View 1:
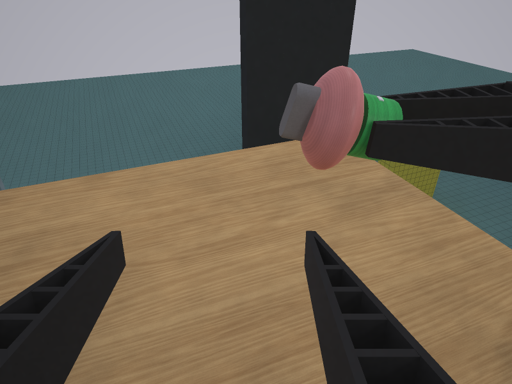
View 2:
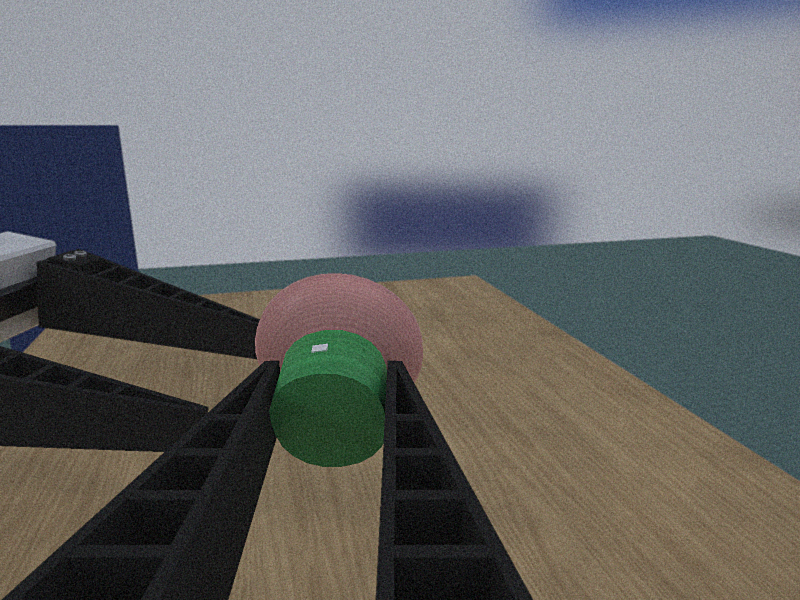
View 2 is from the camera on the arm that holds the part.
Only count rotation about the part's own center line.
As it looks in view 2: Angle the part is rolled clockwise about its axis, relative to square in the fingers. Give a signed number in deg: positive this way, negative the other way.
-8.7
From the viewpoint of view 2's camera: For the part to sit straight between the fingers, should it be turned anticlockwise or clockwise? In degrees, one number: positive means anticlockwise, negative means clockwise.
-8.7
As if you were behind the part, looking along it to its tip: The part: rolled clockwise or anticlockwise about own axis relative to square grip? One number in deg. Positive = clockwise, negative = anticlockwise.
-8.7
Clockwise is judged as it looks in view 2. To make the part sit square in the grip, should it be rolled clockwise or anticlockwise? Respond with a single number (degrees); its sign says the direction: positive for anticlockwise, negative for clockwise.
-8.7
